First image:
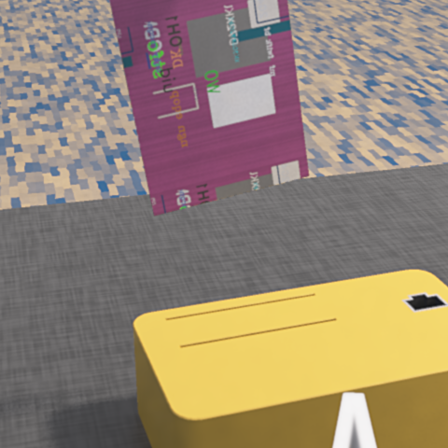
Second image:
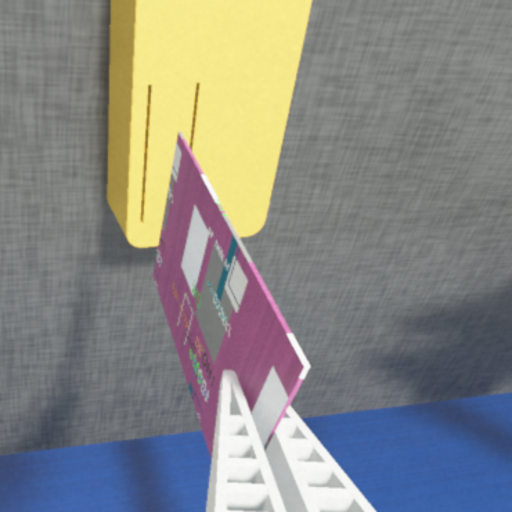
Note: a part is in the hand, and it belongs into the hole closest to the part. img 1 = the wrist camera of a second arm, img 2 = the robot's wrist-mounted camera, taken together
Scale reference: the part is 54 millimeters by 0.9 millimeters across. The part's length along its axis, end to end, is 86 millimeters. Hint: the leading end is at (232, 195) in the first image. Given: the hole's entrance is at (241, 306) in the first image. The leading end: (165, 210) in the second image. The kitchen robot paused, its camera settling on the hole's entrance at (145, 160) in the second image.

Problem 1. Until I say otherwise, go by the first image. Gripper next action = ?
Tilt the part's tail end 9° to the right, pivoting on its leading end. Shift the part 3.2 mm to the right and 4.2 mm toward the viewer. Then slide it straight in.
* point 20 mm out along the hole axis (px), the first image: (242, 254)
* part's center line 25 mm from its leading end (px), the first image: (220, 123)
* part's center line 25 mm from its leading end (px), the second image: (185, 260)
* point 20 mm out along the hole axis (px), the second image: (161, 180)
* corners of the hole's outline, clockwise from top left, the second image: (148, 88), (151, 88), (143, 221), (140, 221)
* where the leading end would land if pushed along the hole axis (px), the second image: (132, 165)
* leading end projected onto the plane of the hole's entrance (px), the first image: (232, 300)
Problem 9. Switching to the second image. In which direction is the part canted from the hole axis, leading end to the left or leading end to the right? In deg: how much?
4° right
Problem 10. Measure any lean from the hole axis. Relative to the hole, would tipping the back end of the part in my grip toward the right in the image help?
Yes
